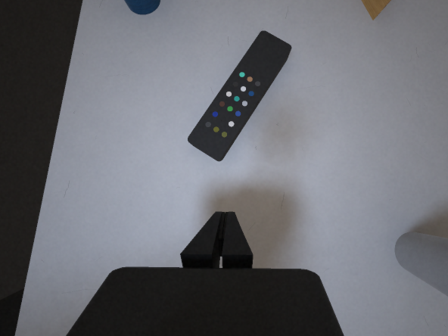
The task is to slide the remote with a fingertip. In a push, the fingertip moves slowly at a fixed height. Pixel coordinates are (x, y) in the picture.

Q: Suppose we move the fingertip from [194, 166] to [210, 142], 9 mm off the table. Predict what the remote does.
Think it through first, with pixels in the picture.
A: In the picture, it goes mostly up.
The center of mass is at [241, 95].
The push's line passes through the center of mass.
Pushing up, through the center of mass, slides it with almost no turn.
Answer: It slides along with almost no turn.
